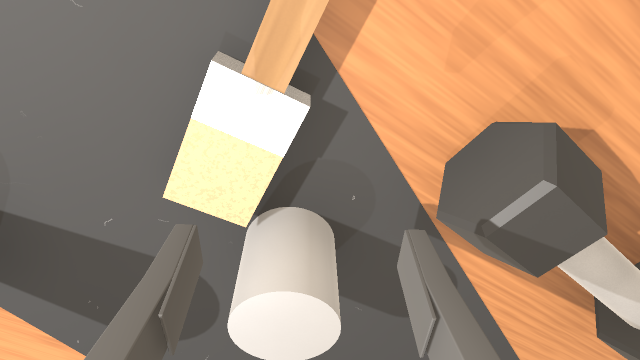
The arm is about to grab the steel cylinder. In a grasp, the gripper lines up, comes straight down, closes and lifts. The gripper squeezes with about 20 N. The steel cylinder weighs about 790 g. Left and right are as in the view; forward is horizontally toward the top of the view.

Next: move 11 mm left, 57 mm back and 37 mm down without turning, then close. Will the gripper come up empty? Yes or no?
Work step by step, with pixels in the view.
Open fingertips: (218, 280) and (348, 282)
Their height above the table: 33 mm
Way in: clear.
The fingers overlap it by 22 mm from their tips.
Width at the pads: 48 mm
Once gripped, the pads press on it head-on.
Weight: about 790 g
Center of mass: (287, 280), 6 mm horizontally from the middle of where it's gripped
The pads can hold that.
Answer: No
